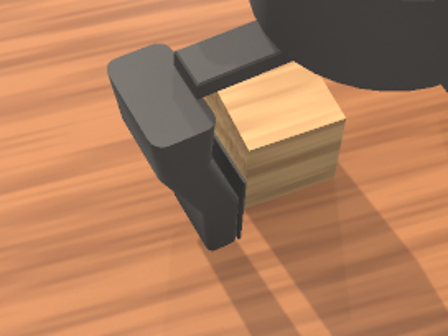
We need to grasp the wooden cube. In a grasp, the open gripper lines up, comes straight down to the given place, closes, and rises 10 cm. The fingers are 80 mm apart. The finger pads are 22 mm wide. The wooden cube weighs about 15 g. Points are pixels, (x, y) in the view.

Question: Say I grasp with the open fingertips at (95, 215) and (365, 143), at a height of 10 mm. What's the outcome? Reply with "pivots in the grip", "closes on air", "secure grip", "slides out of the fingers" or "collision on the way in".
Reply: secure grip
